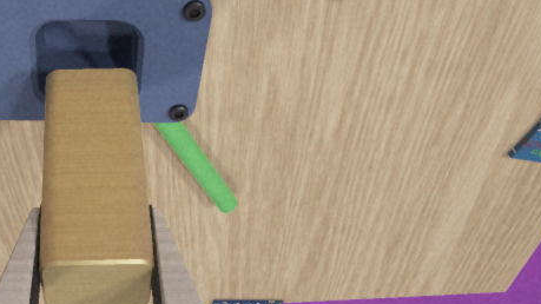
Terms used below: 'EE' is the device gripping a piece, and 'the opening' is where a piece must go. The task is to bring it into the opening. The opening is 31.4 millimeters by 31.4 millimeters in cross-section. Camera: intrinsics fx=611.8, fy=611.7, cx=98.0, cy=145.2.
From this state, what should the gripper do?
Swing the piece's back end 6° to the near side, pivoting on its tip. Then guide it straight in.
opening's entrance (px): (86, 67)
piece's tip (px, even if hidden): (91, 99)
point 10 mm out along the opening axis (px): (86, 87)
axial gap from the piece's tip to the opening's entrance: 14.0 mm
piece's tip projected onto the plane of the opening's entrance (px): (92, 69)
